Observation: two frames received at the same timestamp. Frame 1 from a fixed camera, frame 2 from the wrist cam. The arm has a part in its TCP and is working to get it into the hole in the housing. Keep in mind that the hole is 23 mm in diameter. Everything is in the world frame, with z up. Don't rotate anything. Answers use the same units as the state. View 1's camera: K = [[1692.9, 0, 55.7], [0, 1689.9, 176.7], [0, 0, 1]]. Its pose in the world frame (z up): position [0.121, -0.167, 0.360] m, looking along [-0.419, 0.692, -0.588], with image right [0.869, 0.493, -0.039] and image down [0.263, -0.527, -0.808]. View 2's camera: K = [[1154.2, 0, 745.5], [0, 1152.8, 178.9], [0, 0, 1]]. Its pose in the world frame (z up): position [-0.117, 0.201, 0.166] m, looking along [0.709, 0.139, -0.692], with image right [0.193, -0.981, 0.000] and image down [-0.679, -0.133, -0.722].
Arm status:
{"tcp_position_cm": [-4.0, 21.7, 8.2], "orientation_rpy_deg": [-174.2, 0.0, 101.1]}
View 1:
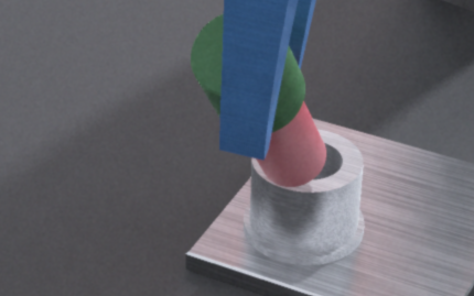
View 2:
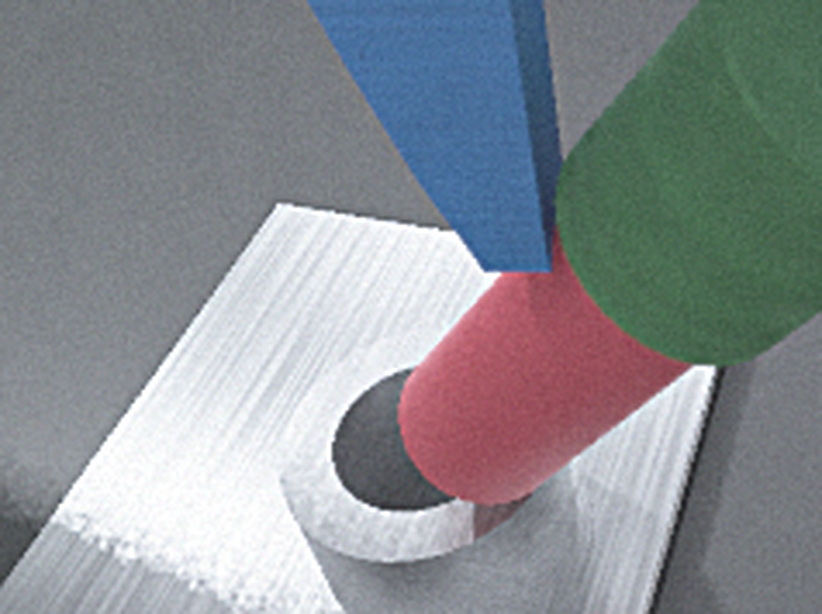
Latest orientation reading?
[-174.2, 0.0, 101.1]

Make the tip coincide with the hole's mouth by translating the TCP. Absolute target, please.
[-3.9, 22.7, 7.5]

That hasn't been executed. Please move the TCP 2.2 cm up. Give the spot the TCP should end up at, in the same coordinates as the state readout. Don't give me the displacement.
[-4.0, 21.7, 10.4]
